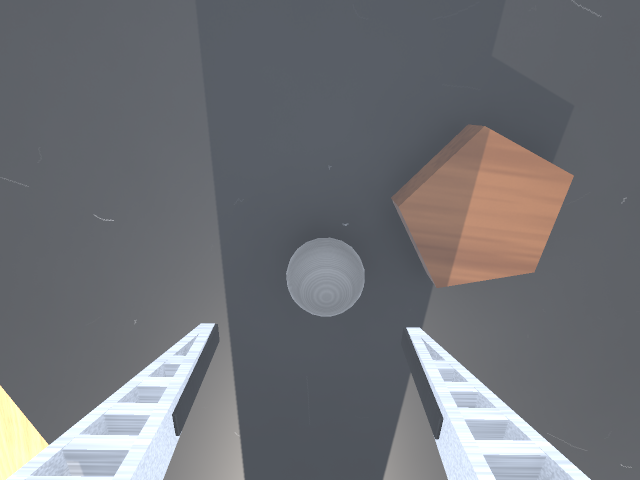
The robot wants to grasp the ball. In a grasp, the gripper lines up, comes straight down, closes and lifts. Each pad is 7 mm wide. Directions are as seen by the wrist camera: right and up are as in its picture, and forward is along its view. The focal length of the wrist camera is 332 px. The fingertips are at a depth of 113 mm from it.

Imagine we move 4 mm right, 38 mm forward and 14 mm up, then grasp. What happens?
It's held firmly, and lifts cleanly.

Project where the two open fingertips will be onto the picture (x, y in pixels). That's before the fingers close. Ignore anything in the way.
[253, 276] and [389, 279]

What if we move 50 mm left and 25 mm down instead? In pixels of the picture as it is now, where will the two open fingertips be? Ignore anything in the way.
[72, 405] and [256, 407]

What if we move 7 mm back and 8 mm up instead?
[212, 314] and [407, 318]

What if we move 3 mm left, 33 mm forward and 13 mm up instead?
[235, 281] and [376, 284]

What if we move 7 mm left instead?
[199, 332] and [382, 335]
